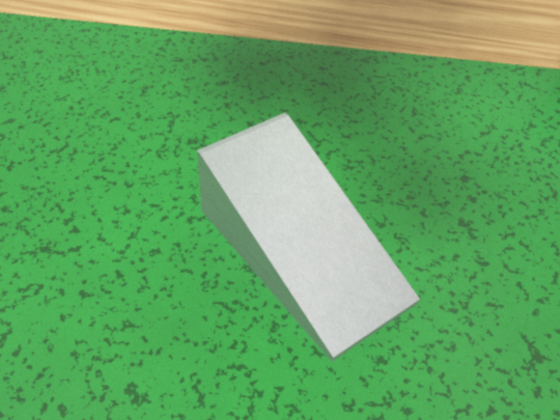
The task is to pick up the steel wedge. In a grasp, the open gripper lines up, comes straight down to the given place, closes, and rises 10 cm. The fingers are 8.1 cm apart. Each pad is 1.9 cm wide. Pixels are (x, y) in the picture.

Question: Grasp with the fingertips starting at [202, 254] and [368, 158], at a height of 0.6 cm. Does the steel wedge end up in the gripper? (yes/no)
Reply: yes
